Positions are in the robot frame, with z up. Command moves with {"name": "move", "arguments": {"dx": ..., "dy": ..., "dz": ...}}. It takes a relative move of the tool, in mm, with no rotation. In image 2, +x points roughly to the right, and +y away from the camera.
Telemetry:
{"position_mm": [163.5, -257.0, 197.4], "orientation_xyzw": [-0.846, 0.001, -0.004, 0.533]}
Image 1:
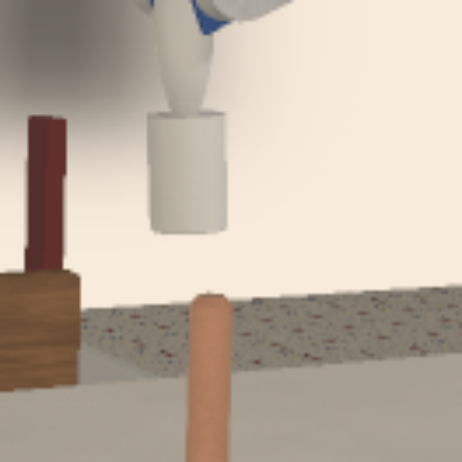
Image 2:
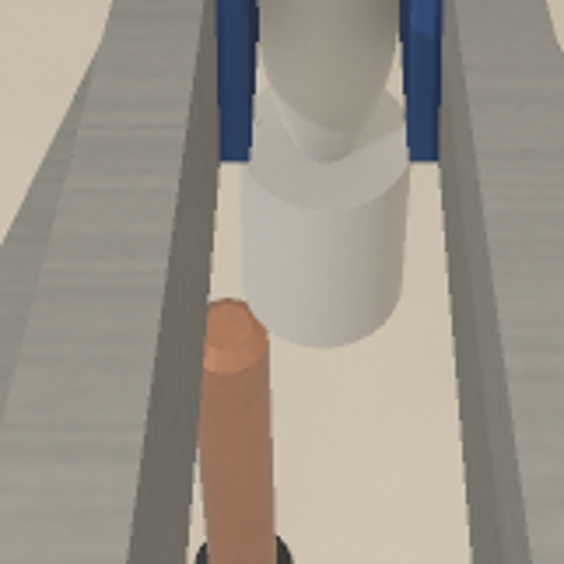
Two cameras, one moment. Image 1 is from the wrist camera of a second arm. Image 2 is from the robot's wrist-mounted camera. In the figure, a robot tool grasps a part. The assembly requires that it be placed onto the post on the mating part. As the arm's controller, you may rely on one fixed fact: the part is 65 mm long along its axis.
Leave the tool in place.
{"name": "move", "arguments": {"dx": 0.0, "dy": 0.0, "dz": 0.0}}
